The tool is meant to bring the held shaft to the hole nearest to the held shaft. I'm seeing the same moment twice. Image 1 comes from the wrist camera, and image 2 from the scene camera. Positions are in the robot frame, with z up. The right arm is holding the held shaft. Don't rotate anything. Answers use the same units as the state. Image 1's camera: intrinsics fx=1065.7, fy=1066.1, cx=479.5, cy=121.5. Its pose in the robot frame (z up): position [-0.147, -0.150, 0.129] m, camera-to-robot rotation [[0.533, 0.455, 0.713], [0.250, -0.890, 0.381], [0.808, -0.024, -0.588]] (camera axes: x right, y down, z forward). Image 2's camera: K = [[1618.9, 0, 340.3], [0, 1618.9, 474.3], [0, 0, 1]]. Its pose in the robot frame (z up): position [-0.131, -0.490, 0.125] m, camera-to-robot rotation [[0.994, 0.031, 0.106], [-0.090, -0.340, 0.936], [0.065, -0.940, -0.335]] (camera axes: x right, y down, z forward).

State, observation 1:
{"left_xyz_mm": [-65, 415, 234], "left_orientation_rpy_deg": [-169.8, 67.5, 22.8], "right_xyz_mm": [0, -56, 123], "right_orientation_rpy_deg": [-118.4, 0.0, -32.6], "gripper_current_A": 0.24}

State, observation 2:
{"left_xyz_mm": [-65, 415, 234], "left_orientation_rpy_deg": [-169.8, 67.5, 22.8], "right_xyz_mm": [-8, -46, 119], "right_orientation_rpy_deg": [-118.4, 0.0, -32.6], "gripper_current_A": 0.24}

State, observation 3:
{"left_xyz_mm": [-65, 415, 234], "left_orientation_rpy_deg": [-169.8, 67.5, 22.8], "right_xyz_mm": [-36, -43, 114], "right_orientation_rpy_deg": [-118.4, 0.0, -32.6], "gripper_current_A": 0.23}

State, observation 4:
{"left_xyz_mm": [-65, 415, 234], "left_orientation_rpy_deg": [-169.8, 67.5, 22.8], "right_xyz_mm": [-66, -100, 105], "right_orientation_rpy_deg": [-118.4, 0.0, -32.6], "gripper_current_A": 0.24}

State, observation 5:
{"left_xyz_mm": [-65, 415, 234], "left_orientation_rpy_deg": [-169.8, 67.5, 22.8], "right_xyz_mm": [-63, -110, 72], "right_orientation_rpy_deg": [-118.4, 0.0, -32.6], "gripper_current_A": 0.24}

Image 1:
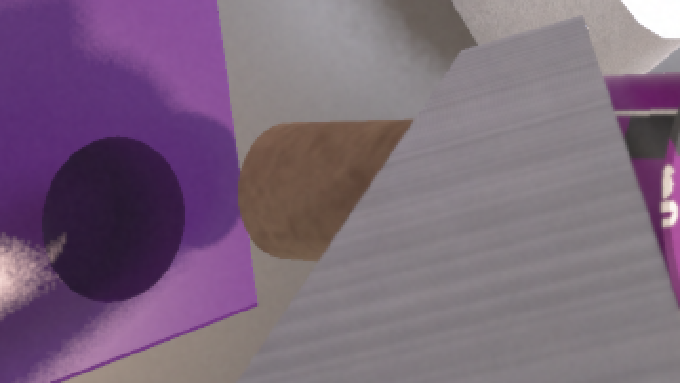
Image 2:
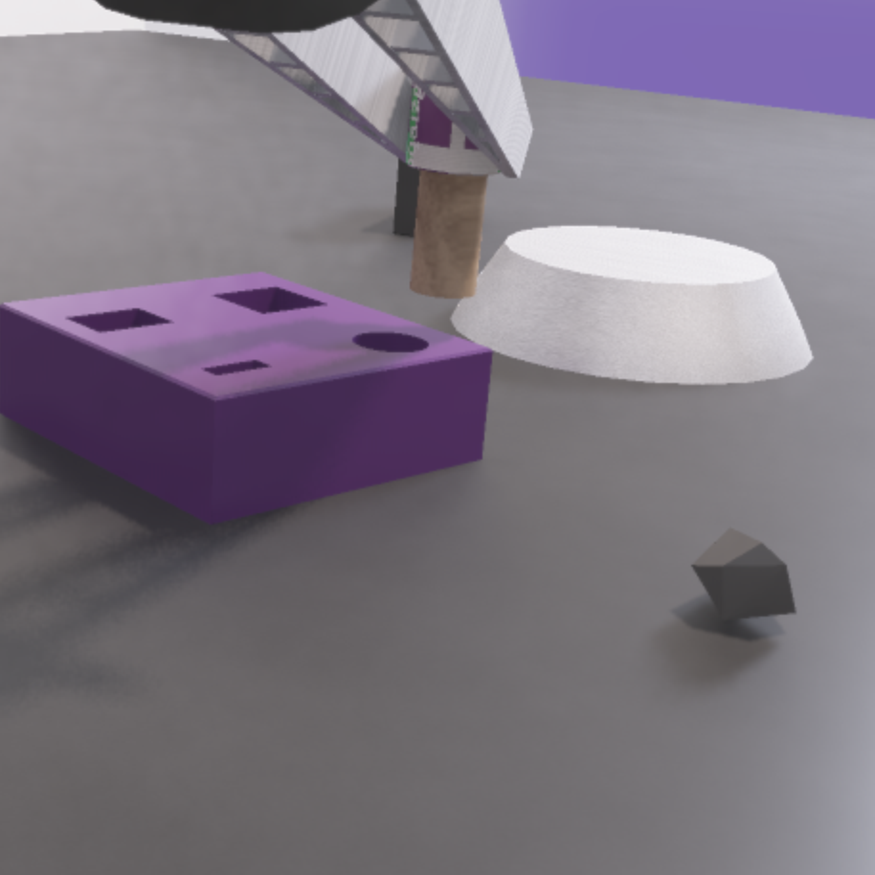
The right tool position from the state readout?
[-63, -110, 72]

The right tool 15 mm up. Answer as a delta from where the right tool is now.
[0, 0, 15]

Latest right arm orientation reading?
[-118.4, 0.0, -32.6]

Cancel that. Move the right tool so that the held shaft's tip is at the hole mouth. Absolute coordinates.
[-76, -119, 61]
